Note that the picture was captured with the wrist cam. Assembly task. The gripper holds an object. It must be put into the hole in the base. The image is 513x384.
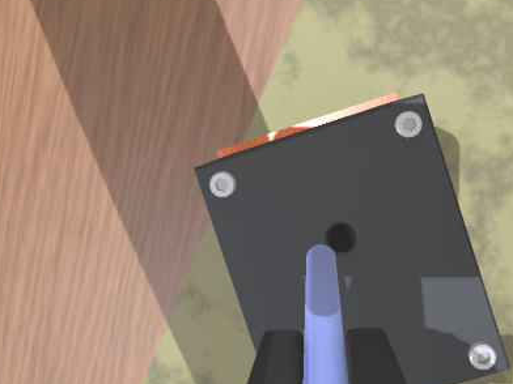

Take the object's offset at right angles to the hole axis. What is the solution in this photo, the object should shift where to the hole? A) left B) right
B
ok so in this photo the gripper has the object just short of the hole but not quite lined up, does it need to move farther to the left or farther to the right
farther to the right
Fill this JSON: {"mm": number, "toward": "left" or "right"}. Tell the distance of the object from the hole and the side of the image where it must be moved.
{"mm": 5, "toward": "right"}
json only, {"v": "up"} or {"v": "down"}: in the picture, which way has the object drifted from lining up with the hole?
{"v": "down"}
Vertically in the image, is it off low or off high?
Low
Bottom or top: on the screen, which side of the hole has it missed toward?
bottom
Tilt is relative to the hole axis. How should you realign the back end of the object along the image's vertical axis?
Tilt it up
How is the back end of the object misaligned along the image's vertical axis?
Tilted down
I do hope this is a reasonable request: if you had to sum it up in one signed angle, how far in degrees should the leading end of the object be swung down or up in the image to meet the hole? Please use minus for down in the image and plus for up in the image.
-10°
